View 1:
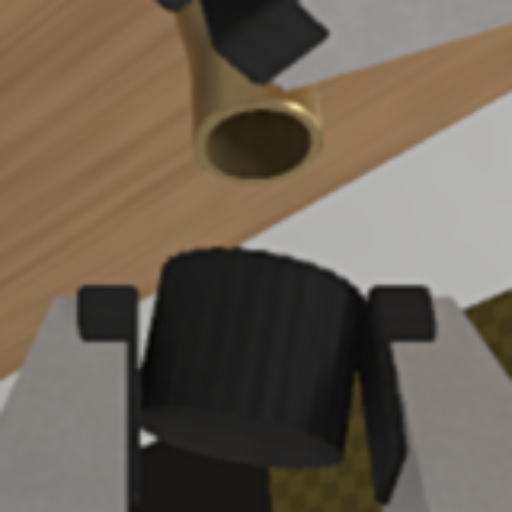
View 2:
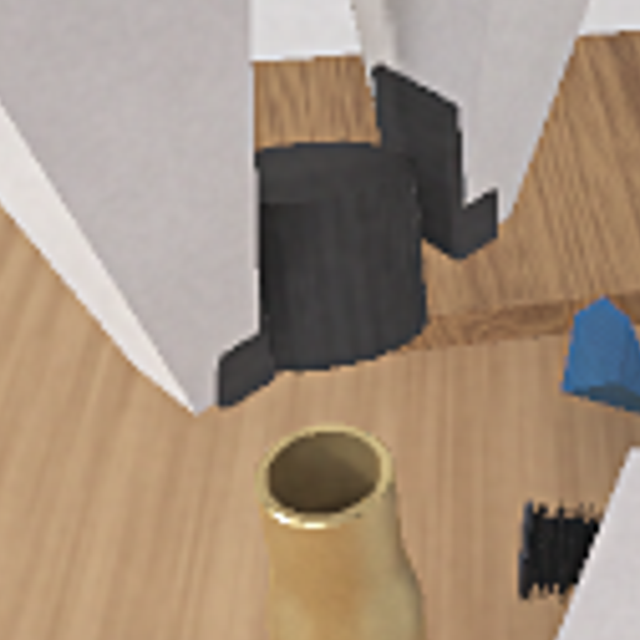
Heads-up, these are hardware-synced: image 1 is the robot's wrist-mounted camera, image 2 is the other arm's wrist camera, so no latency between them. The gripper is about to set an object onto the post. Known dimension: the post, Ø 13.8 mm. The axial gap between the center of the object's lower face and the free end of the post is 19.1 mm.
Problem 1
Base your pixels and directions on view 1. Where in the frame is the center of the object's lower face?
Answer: [262, 287]
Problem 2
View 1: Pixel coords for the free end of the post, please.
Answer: [258, 145]
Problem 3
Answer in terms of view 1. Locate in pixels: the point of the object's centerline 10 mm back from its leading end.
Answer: [244, 389]
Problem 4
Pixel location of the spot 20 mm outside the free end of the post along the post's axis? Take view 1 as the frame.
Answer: [272, 303]
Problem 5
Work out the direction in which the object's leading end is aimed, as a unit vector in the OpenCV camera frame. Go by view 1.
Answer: [0.20, -0.90, 0.38]
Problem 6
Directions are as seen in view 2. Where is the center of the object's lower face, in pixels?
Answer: [320, 328]
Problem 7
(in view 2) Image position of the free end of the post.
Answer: [324, 472]
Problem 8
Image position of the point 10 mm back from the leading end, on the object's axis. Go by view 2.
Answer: [306, 222]
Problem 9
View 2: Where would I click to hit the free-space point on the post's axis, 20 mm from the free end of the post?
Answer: [300, 319]
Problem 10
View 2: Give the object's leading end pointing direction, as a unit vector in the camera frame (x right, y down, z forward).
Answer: [0.05, 0.93, 0.38]
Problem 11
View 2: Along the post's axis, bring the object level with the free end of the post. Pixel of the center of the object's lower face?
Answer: [341, 473]
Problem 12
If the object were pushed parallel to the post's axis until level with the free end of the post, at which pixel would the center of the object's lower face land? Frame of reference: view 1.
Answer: [249, 136]
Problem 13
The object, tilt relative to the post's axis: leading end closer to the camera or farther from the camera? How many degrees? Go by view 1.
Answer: closer, 14°
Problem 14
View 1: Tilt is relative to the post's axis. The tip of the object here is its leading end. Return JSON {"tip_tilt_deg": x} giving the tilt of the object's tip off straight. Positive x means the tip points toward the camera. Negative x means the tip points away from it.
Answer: {"tip_tilt_deg": 14}
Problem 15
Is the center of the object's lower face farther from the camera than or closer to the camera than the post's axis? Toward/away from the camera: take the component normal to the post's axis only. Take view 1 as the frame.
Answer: closer
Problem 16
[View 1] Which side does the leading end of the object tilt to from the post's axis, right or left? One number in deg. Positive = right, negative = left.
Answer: 14
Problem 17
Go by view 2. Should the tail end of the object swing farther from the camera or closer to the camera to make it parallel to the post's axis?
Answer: closer
